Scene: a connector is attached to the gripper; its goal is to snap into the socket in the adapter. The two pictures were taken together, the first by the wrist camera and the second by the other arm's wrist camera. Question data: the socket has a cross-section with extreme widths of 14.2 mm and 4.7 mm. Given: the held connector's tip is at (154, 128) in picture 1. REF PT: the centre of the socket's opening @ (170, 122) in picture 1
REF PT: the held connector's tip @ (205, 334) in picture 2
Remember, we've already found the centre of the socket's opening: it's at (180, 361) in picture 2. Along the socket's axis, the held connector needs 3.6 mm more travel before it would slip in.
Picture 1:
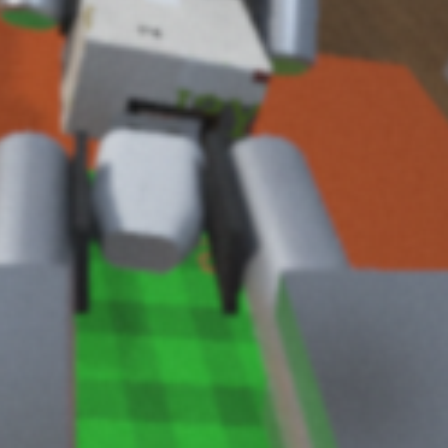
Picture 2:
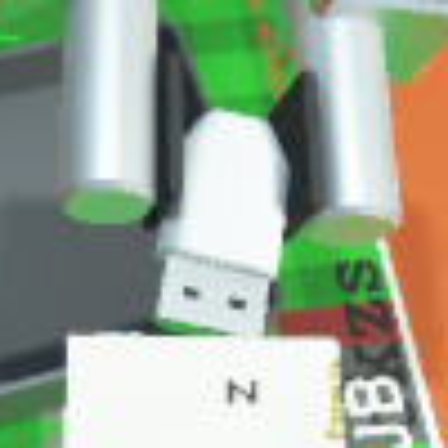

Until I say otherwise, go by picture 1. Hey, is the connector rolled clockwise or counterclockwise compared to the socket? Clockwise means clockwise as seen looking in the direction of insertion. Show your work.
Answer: Across its tip, its midline runs from (112, 123) to (197, 134)
Matched to the socket, that would run from (113, 117) to (196, 140)
So it's rolled about 10° counterclockwise
So: Counterclockwise
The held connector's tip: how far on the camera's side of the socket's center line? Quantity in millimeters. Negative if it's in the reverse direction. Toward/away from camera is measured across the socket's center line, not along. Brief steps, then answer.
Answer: Picture 1: tip at (154, 128), socket at (170, 122)
Picture 2: tip at (205, 334), socket at (180, 361)
Let g be the gap along the axis, d the offset away from picture 1's camera, and s the offset to the right in picture 1
s ≈ -2.8 mm
In picture 1 it looks 0.6 mm out along the axis: 0.56 g + 0.83 d + 0.01 s = 0.6
In picture 2 it looks 3.6 mm out along the axis: 0.97 g - 0.22 d + 0.11 s = 3.6
Solving: g = 3.6 mm, d = -1.7 mm
So: 1.7
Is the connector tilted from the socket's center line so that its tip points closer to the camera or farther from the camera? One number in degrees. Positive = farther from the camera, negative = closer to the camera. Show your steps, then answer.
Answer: Tip at (154, 128)
30 mm back along its center line: (141, 247)
If it were straight, that would be at (177, 257)
The difference has a component of 13.4 px closer to the camera
At about 6.07 px/mm, that's 13.4 / 6.07 = 2.2 mm
Its rear end leans asin(2.2 / 30) = 4° that way, so its tip points farther from the camera
So: 4
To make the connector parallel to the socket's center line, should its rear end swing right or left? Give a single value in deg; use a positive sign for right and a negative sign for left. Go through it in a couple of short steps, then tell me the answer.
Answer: Tip at (154, 128)
30 mm back along its center line: (141, 247)
If it were straight, that would be at (177, 257)
The difference has a component of 33.5 px left
At about 7.51 px/mm, that's 33.5 / 7.51 = 4.5 mm
Its rear end leans asin(4.5 / 30) = 9° that way, so its tip points right
So: 9
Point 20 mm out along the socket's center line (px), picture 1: (186, 198)
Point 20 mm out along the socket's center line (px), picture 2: (178, 218)
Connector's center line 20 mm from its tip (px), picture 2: (226, 194)
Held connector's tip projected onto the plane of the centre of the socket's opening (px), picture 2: (205, 361)
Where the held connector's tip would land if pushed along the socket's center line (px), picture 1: (152, 116)
